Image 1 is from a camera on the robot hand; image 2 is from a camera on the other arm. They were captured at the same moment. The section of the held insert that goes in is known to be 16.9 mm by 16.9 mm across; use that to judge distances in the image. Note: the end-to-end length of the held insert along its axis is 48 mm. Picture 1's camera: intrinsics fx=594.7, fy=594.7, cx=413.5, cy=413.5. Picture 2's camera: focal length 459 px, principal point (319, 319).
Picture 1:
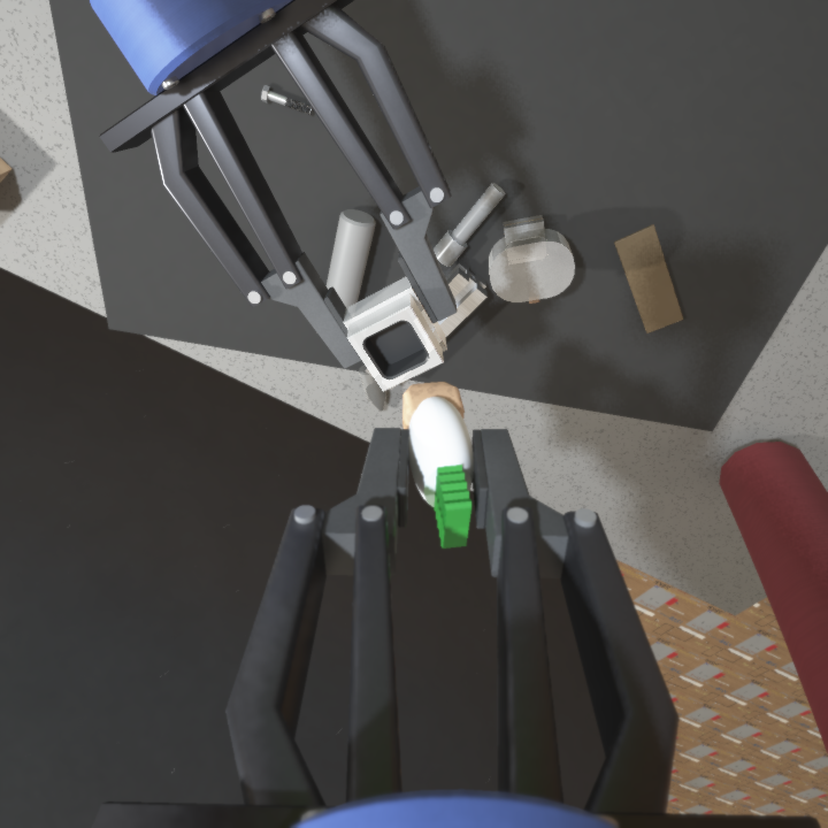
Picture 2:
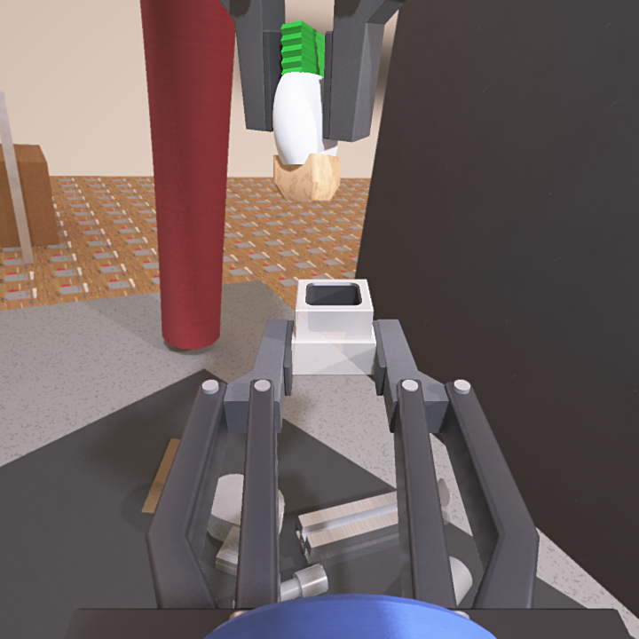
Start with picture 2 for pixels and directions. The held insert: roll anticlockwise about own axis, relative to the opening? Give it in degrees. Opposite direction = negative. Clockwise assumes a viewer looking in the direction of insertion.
-28

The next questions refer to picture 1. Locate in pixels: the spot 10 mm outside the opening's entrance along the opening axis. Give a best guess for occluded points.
(396, 364)

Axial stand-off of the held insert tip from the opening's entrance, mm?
31 mm

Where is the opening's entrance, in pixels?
(396, 350)

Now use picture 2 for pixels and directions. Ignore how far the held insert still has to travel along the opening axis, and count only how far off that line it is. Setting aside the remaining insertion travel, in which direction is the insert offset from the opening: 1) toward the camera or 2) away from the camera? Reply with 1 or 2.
2

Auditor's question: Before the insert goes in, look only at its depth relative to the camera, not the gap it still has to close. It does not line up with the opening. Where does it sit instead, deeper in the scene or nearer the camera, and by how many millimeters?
Deeper in the scene, 4 mm

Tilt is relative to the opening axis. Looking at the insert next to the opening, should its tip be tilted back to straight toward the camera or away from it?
Its tip should be tilted back away from the camera.

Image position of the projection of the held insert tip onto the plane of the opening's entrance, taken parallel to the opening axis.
(308, 288)

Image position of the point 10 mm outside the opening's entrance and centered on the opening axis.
(333, 266)

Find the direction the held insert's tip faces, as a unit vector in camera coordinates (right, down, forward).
[-0.01, 0.97, 0.25]

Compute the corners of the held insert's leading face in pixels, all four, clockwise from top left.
(282, 199), (314, 200), (332, 200), (300, 200)

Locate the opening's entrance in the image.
(333, 293)

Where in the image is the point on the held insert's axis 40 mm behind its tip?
(307, 63)

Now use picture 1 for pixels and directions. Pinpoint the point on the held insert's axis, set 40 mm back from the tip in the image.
(450, 501)

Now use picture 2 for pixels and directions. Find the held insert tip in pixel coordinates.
(307, 200)

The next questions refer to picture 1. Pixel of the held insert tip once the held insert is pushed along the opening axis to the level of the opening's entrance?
(423, 350)

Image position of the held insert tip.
(427, 396)

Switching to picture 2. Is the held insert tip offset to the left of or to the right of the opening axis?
Left

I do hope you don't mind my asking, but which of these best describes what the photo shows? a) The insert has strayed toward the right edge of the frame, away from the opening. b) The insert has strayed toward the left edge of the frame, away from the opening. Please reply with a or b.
b

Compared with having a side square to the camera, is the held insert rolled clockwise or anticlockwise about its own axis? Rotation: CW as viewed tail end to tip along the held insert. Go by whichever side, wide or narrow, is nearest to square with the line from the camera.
Clockwise
